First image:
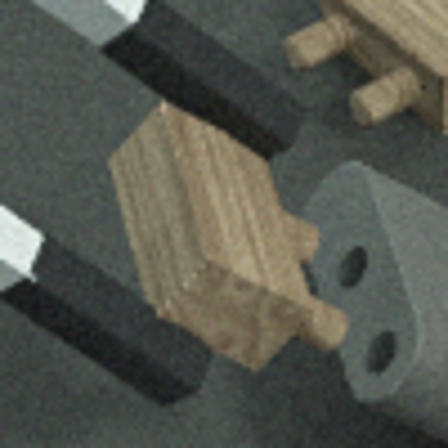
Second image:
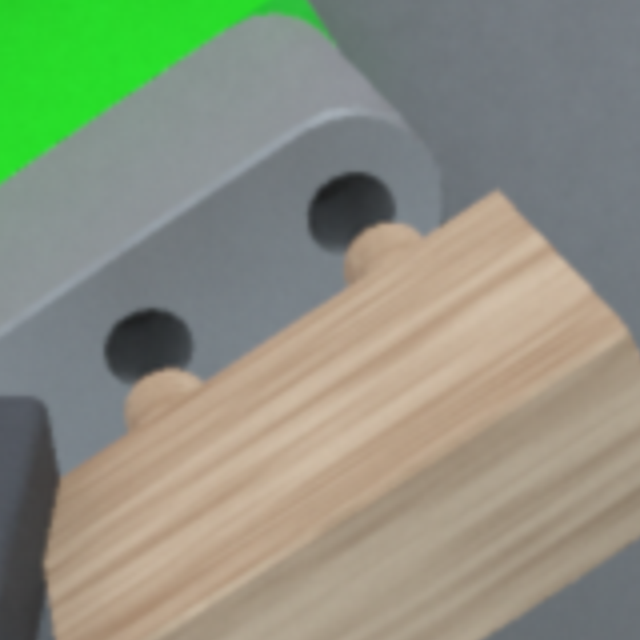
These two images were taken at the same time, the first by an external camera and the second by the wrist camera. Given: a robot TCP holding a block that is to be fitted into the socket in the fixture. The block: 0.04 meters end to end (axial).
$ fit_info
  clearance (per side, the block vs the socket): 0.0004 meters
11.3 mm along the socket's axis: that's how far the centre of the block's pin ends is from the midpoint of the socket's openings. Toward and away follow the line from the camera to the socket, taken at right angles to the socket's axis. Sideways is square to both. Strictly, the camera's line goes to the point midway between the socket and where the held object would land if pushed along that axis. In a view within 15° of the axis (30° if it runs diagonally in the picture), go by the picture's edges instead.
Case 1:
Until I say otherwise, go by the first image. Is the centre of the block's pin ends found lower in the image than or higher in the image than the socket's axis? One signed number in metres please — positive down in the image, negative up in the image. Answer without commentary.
0.000
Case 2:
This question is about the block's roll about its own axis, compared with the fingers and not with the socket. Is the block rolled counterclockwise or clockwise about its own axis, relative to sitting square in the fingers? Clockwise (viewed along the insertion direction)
counterclockwise
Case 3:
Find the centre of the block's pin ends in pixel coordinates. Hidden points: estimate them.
[320, 289]
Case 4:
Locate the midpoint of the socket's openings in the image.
[366, 309]
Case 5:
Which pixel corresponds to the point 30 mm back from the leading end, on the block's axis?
[197, 229]
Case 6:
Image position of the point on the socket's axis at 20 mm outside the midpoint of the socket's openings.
[286, 271]
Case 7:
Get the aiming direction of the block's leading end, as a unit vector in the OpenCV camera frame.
[0.70, 0.34, 0.63]
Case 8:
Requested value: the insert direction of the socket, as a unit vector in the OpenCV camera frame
[0.70, 0.34, 0.63]
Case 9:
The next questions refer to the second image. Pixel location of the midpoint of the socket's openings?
[249, 282]
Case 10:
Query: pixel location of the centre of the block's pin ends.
[275, 335]
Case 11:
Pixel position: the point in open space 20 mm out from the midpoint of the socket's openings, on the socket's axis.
[295, 378]
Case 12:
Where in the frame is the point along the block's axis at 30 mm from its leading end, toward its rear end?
[362, 516]
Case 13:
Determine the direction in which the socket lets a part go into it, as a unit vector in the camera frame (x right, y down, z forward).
[-0.24, -0.48, 0.84]
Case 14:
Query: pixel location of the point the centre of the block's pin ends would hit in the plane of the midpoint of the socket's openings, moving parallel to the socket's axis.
[251, 283]
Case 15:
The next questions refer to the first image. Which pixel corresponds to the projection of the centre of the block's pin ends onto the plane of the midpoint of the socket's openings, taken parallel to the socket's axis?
[365, 310]
